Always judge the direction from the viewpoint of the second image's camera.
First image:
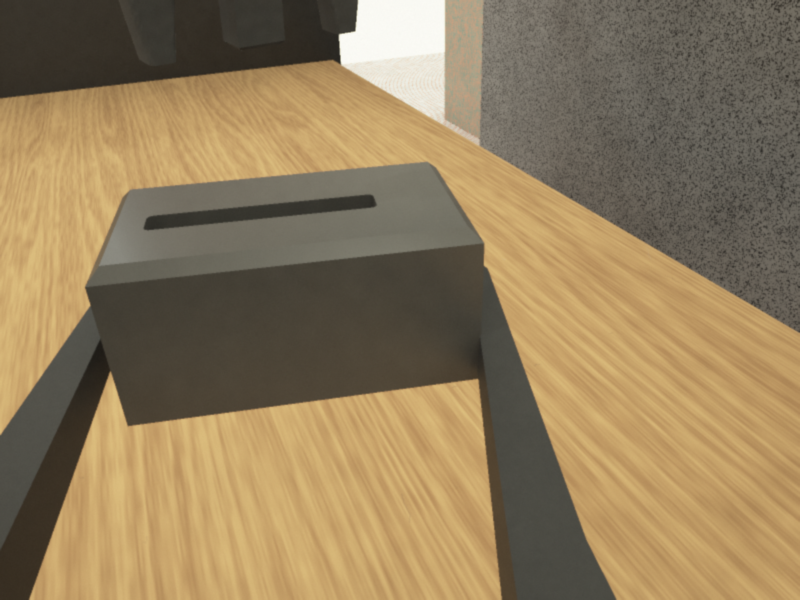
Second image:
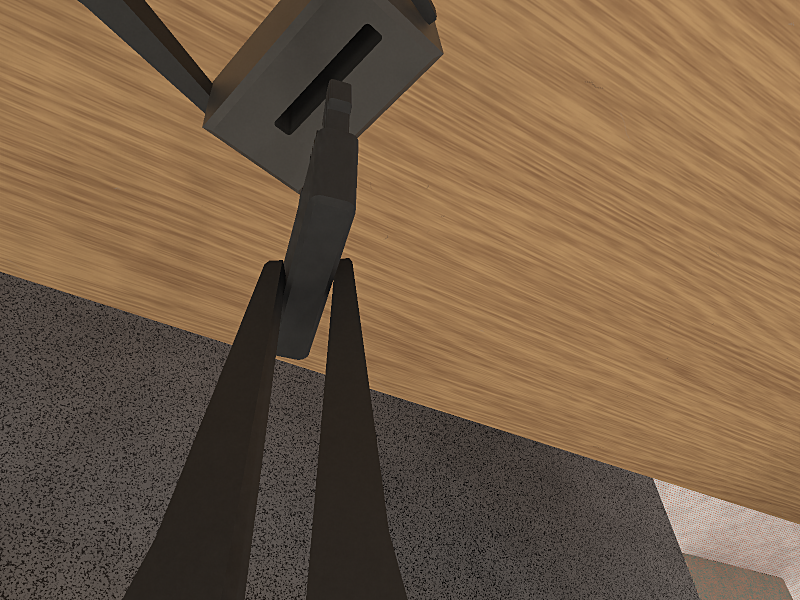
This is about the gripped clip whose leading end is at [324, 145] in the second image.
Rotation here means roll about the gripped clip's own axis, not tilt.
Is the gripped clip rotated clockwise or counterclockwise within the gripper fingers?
clockwise
